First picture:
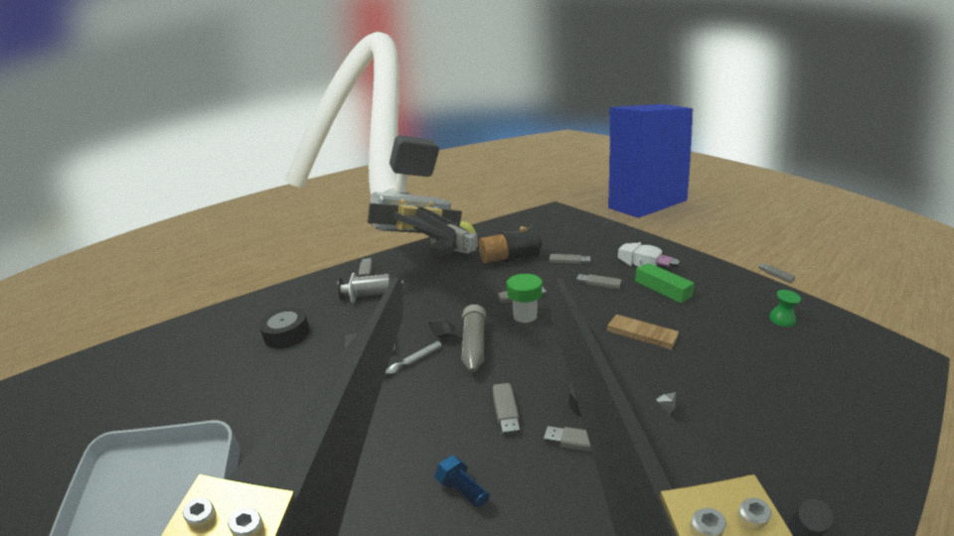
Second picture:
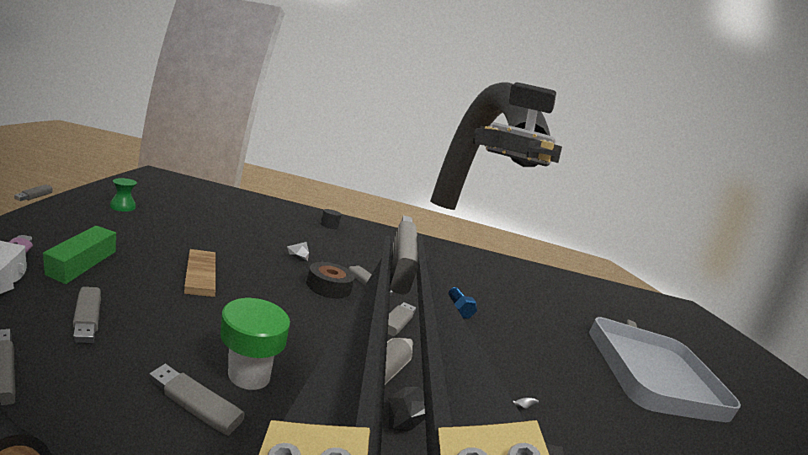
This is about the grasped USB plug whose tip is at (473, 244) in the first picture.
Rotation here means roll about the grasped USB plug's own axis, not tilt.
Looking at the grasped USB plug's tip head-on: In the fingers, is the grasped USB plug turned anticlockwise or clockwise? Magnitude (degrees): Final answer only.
Anticlockwise, 17°
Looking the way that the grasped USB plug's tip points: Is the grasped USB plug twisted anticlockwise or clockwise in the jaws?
Clockwise
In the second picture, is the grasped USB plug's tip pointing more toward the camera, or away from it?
Away
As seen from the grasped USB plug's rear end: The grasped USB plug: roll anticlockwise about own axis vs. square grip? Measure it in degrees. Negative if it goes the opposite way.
-17
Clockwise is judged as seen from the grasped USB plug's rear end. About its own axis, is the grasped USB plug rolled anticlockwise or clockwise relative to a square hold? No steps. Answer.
Clockwise
